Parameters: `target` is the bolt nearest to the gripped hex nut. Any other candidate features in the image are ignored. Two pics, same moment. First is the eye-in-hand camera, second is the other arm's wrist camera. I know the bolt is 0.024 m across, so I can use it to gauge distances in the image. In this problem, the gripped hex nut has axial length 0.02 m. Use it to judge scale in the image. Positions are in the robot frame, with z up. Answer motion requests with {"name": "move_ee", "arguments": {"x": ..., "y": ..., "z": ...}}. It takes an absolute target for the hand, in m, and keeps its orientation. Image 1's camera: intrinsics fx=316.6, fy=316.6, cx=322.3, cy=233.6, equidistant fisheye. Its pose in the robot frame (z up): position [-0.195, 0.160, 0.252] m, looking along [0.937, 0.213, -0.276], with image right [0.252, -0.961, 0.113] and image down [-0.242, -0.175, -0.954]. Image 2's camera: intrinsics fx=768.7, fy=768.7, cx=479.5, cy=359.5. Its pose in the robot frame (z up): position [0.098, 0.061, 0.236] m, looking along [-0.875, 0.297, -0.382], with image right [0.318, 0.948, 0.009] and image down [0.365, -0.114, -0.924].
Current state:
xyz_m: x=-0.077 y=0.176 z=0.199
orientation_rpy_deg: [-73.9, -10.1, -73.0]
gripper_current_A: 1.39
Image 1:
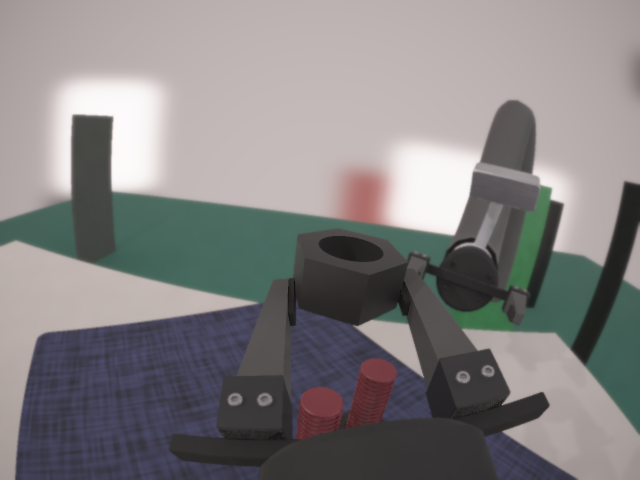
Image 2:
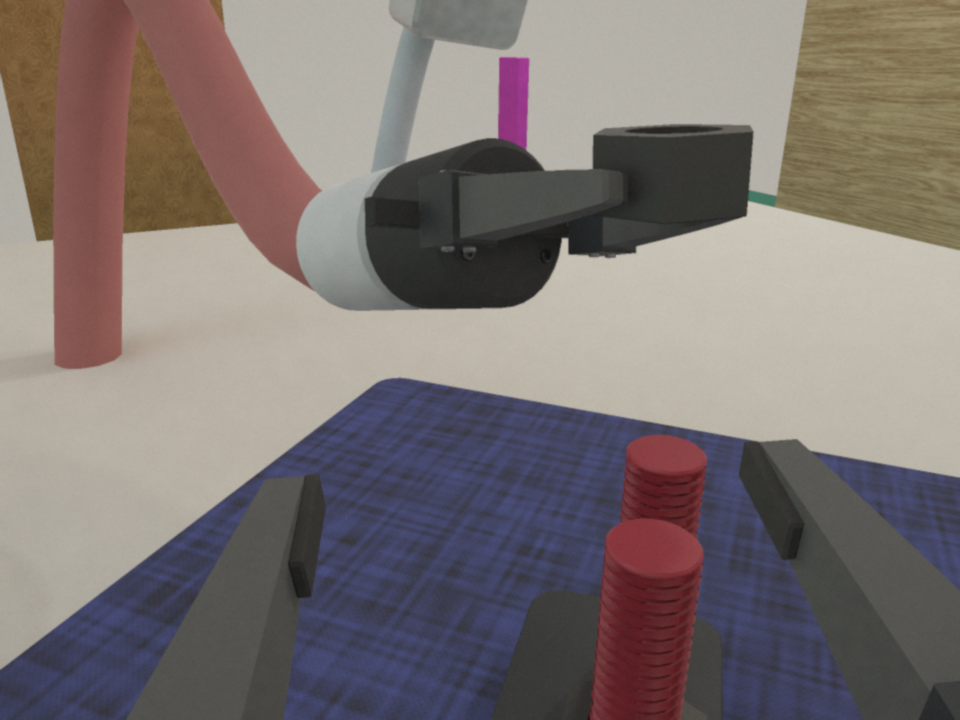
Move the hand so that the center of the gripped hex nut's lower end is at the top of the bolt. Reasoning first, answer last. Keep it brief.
Now at x=-0.077 y=0.176 z=0.199
Move by x=0.008 y=0.002 z=-0.070
x: -0.077 + 0.008 = -0.069
y: 0.176 + 0.002 = 0.178
z: 0.199 - 0.070 = 0.129
Final answer: {"name": "move_ee", "arguments": {"x": -0.069, "y": 0.178, "z": 0.129}}

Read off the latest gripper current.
1.39 A

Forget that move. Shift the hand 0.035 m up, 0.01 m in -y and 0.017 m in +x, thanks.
{"name": "move_ee", "arguments": {"x": -0.060, "y": 0.166, "z": 0.234}}
